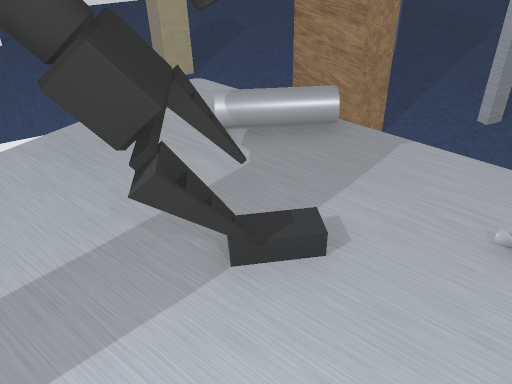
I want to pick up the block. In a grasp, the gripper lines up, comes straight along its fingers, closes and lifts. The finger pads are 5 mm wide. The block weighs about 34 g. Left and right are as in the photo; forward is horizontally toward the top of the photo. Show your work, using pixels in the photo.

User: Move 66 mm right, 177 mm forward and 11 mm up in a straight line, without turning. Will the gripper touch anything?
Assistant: Path of the gripper's tip: (247, 195) to (313, 88)
Height above the table: 23 mm to 34 mm
After 107 mm, a finger hits the steel rod at (281, 104).
Answer: Yes
